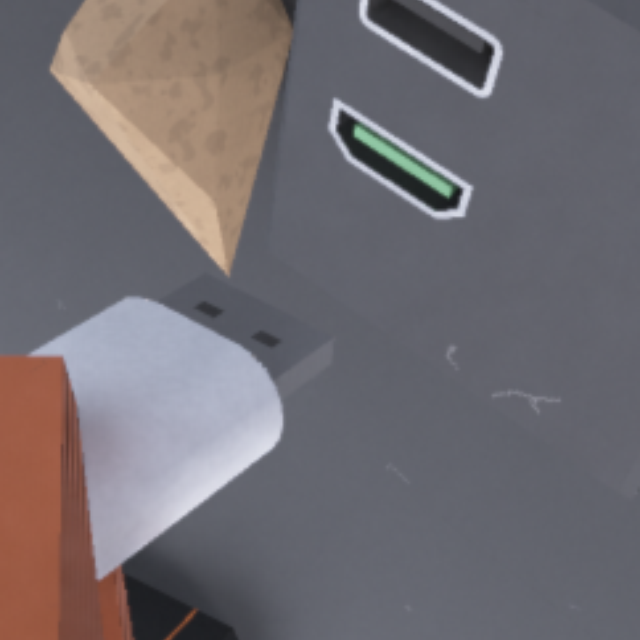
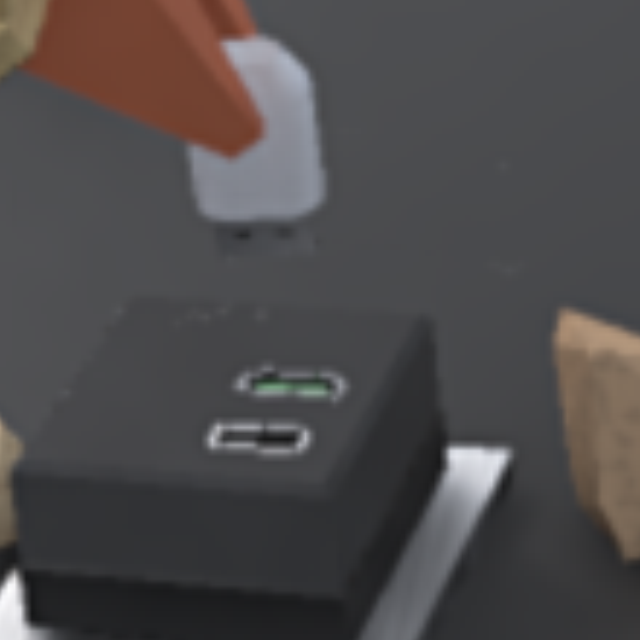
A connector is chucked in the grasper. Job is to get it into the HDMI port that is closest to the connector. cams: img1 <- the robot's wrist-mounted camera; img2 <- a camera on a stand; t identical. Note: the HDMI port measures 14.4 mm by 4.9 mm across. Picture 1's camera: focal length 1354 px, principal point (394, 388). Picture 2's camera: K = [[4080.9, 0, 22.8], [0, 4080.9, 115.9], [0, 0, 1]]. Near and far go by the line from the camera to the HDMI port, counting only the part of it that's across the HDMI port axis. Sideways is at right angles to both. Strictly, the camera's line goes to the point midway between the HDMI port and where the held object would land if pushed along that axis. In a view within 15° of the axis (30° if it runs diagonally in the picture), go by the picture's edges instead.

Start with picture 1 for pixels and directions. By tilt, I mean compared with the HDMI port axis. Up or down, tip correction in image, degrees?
Up 7.1°

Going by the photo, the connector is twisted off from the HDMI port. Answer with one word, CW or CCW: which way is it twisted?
CCW

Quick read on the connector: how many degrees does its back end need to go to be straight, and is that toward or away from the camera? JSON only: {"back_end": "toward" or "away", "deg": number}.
{"back_end": "away", "deg": 10.0}

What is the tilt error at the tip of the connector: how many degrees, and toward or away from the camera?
10.0° away from the camera

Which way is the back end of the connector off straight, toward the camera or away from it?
Toward the camera, by 10.0°.

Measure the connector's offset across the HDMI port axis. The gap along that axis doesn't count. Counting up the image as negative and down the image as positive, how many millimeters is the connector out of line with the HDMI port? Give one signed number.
+2.8 mm
